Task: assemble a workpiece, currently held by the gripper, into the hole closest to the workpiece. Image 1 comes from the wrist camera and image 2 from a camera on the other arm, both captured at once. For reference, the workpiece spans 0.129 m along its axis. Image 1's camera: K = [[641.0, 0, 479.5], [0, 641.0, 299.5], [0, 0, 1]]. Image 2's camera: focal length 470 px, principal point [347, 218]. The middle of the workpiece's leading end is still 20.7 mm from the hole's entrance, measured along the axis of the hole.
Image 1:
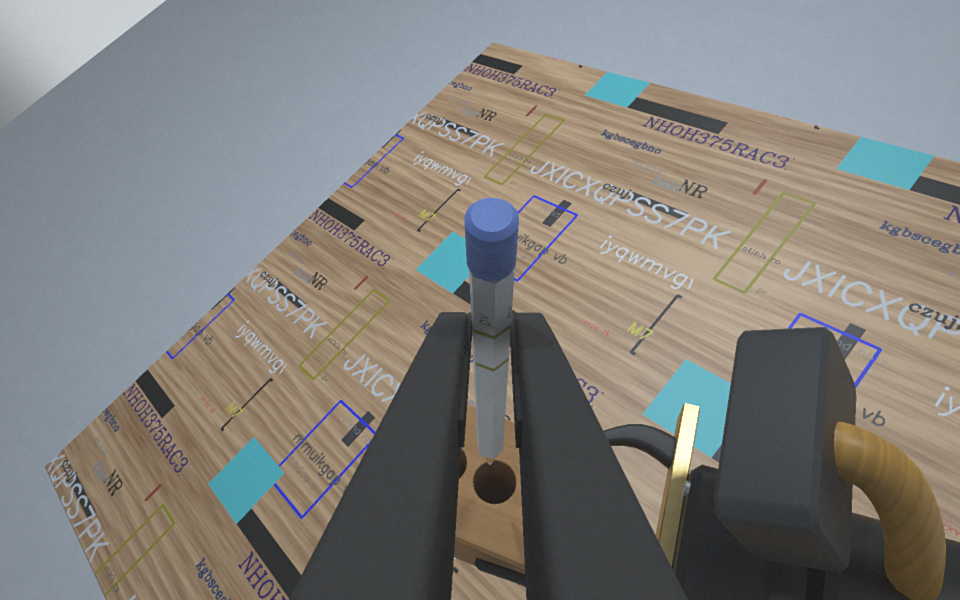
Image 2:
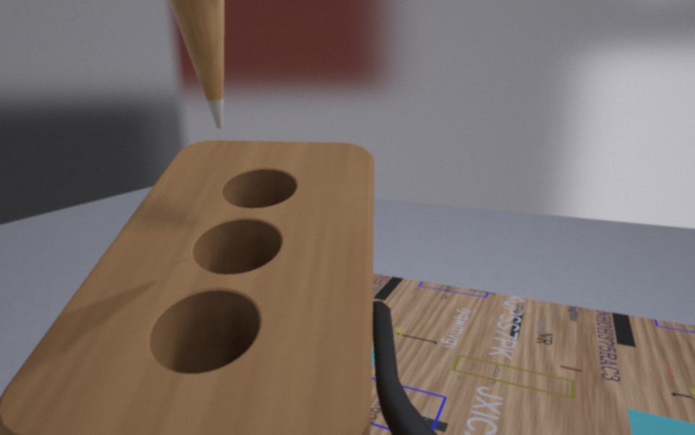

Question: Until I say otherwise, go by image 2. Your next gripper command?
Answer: It's lined up and straight, so push it straight in.
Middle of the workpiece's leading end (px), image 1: [490, 463]
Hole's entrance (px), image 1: [494, 481]
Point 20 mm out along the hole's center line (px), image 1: [495, 465]
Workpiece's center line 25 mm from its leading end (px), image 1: [490, 438]
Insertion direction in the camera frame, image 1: [0.01, 0.50, 0.86]
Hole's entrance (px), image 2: [237, 243]
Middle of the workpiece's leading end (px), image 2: [219, 127]
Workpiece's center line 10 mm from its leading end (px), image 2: [208, 60]
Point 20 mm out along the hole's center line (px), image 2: [218, 137]
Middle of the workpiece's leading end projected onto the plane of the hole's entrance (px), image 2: [239, 237]
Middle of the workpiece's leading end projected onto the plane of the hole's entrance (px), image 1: [489, 480]
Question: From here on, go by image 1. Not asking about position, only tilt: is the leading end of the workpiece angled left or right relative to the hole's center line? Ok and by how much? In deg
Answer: 0°
